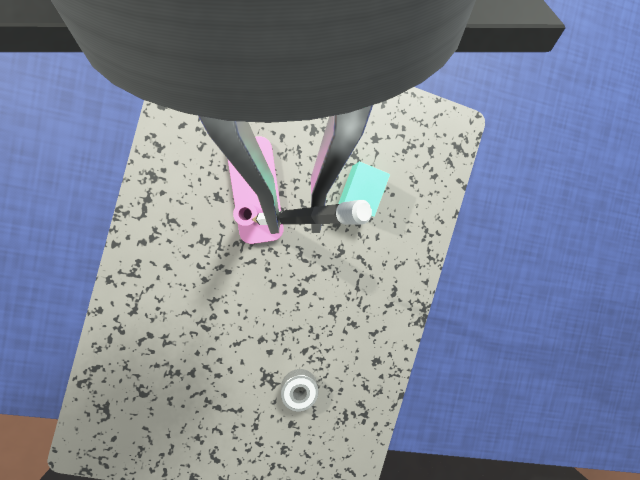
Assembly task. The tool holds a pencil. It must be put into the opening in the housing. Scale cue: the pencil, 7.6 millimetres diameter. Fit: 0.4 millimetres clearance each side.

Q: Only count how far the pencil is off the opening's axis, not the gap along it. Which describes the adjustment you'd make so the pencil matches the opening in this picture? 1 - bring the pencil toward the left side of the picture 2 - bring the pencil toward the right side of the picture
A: 1

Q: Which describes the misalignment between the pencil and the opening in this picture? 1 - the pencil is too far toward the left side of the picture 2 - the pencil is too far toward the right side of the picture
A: 2

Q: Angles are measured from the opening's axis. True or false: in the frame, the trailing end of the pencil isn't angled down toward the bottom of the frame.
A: True

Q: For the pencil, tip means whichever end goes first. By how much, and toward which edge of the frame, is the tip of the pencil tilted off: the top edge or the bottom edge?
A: 2.0° toward the bottom edge

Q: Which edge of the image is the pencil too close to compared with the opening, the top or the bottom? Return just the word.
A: bottom

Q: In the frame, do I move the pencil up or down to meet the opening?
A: up

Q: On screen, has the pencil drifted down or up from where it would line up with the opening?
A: Down

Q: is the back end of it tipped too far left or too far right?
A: right

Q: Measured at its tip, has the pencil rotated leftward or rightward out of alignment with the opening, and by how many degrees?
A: Leftward, 22.1°

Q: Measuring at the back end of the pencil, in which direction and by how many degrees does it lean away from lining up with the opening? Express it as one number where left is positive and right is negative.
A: -22.1°
